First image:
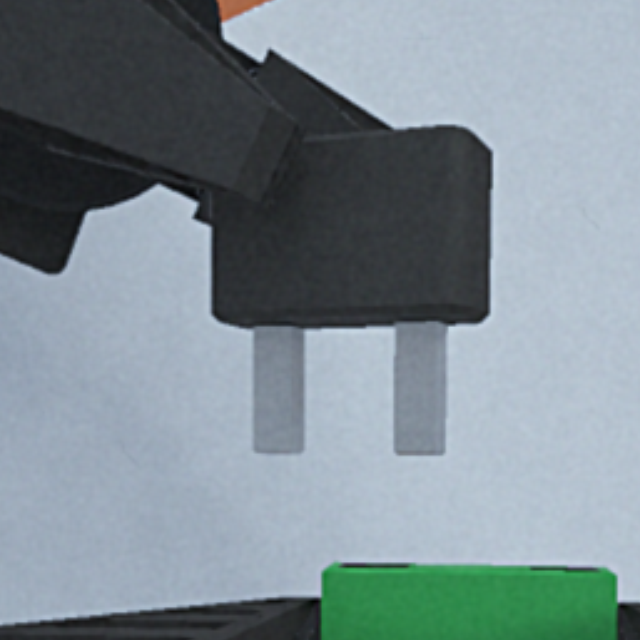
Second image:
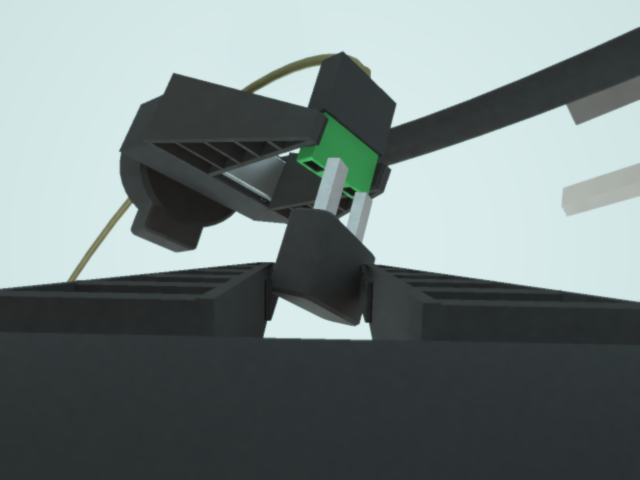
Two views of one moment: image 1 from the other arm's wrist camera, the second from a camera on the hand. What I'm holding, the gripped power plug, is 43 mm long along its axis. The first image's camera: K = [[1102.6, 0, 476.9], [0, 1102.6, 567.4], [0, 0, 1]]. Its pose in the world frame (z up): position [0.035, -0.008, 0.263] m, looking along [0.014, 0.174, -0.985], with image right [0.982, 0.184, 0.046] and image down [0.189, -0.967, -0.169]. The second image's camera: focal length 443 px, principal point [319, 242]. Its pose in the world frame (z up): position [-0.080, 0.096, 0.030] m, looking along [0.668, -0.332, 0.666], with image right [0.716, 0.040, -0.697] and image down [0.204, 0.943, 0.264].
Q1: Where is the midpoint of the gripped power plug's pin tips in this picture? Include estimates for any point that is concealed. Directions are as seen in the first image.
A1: [347, 454]
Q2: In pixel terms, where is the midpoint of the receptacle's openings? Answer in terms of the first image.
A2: [469, 567]
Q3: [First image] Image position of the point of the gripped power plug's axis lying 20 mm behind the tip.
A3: [348, 312]
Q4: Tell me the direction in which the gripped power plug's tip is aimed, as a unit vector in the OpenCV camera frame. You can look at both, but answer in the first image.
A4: [-0.02, 1.00, 0.09]
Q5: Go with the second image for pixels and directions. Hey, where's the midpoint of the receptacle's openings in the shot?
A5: [333, 179]
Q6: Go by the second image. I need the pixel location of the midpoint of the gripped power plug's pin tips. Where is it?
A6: [352, 179]
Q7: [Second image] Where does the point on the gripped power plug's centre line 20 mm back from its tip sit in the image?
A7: [336, 238]
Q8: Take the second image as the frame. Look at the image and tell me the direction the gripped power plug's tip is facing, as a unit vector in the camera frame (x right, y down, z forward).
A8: [0.26, -0.93, 0.26]
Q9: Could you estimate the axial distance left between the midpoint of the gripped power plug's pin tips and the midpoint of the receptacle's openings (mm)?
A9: 13.2
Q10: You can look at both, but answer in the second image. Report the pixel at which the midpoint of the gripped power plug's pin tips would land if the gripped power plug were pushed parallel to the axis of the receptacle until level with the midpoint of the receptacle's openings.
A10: [362, 143]
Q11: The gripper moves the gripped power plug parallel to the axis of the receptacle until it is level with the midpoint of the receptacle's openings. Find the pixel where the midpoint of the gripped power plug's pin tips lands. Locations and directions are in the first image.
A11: [346, 547]
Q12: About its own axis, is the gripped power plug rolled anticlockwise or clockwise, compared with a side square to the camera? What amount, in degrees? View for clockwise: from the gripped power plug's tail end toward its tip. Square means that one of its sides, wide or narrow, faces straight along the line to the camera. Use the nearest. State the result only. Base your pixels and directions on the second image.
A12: 29° anticlockwise
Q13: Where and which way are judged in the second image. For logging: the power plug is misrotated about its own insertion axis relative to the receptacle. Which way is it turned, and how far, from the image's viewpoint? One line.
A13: clockwise 19 degrees
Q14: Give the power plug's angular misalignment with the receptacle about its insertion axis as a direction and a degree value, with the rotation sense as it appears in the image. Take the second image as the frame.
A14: clockwise 19 deg
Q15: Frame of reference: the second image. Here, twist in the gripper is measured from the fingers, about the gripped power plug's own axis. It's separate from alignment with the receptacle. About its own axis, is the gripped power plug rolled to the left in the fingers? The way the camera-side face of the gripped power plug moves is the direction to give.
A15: Yes
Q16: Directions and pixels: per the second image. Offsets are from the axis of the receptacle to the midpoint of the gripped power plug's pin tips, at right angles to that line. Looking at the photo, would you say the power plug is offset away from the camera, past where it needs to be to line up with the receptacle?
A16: No
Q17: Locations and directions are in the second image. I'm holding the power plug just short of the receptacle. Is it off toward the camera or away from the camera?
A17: It's off toward the camera.
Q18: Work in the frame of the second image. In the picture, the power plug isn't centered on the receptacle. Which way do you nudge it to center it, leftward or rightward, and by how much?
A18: Leftward, 6.5 mm
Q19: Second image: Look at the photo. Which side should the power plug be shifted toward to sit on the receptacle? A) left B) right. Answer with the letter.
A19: A
